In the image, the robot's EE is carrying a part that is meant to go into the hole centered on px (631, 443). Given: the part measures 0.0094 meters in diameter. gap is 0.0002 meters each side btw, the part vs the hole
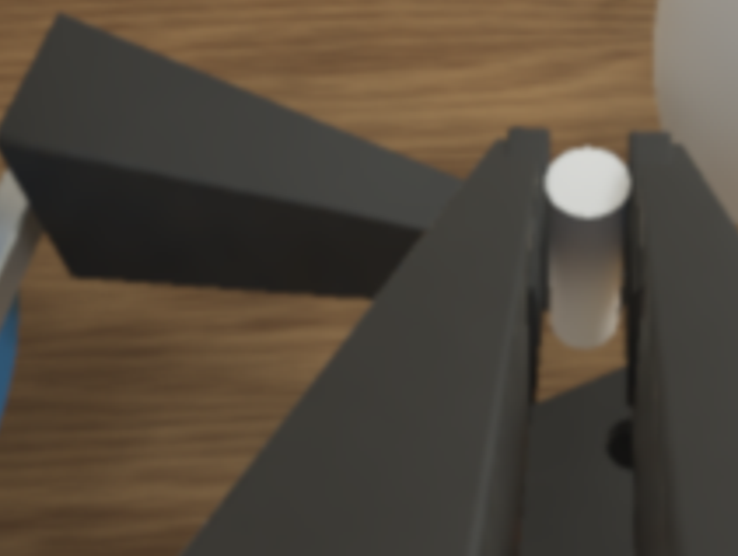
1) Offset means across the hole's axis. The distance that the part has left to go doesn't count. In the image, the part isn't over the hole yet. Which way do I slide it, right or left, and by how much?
Right, 9.5 mm

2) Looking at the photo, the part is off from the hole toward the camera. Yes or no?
Yes

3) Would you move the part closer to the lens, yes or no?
No

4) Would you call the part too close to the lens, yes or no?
Yes
